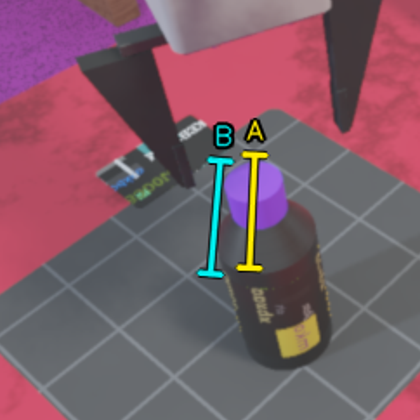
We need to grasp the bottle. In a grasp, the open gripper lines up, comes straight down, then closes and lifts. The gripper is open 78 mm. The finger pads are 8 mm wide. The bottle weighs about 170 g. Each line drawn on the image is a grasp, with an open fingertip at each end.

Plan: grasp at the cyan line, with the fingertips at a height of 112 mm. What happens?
The fingers miss it, and close on air.
